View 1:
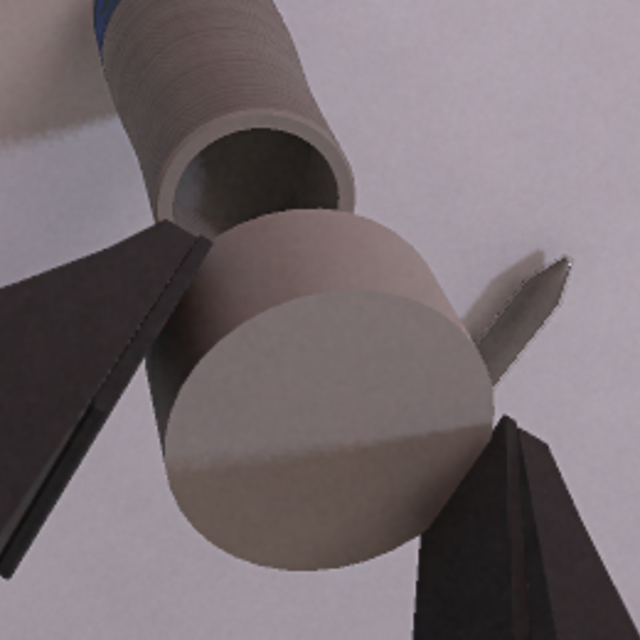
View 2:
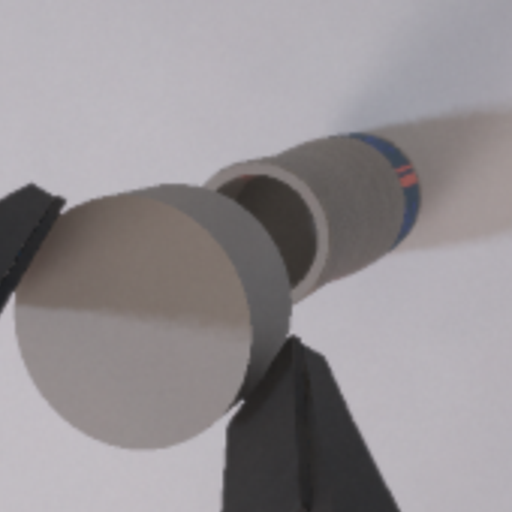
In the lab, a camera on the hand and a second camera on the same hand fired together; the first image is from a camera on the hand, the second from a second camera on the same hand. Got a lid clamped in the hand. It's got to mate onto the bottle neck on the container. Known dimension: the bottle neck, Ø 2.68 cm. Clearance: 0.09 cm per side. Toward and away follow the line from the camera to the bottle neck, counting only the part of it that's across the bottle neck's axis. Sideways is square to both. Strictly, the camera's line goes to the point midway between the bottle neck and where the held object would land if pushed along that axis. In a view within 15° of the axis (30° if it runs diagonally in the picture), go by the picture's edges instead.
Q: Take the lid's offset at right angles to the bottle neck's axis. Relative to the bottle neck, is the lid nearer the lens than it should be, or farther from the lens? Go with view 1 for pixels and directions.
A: Nearer
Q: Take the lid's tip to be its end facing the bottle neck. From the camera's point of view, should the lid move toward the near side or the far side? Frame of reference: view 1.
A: Toward the far side.
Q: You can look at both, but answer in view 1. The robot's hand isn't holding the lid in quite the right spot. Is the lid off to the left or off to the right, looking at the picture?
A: It's off to the left.
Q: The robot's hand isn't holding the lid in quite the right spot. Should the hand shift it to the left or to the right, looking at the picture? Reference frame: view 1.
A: It should shift it to the right.
